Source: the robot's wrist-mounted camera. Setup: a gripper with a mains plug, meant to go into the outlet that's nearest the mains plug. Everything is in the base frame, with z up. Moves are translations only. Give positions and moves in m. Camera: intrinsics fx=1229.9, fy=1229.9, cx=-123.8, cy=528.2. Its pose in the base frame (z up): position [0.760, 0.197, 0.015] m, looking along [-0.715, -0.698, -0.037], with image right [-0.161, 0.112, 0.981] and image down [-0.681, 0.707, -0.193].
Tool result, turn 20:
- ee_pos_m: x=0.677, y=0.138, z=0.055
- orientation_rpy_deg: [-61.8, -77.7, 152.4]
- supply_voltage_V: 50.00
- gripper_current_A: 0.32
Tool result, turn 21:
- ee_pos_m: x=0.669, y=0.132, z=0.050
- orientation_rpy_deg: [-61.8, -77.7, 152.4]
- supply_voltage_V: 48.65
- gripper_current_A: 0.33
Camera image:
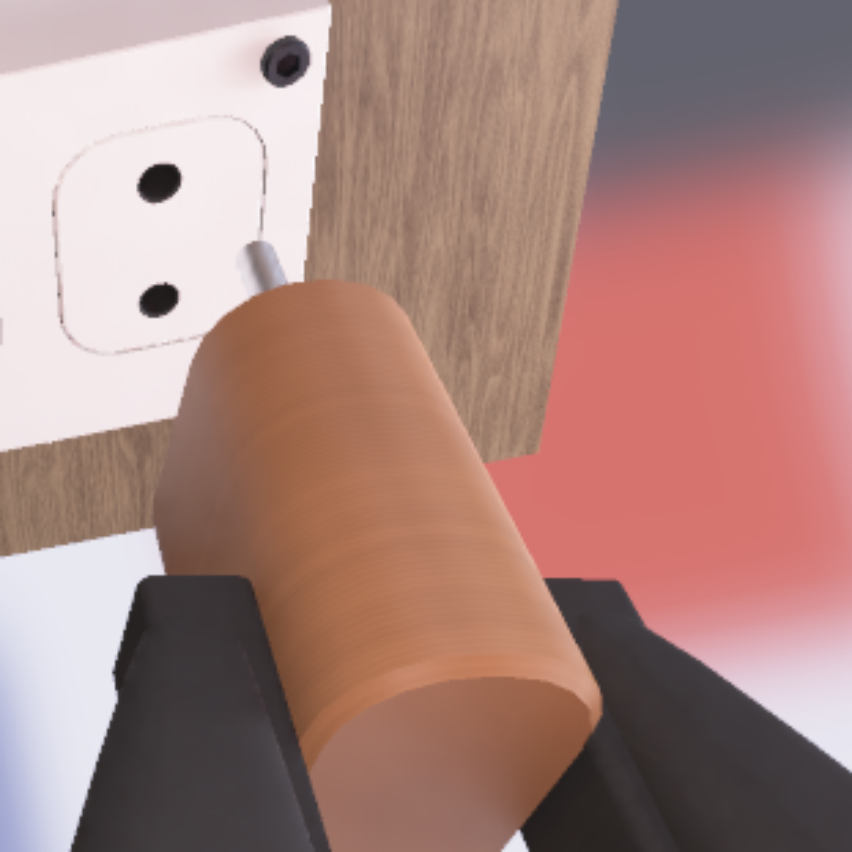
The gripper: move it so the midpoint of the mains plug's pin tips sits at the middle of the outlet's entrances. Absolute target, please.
x=0.662, y=0.103, z=0.049

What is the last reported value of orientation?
[-61.8, -77.7, 152.4]

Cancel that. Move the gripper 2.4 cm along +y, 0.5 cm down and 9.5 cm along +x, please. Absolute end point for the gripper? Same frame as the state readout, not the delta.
x=0.764, y=0.156, z=0.045
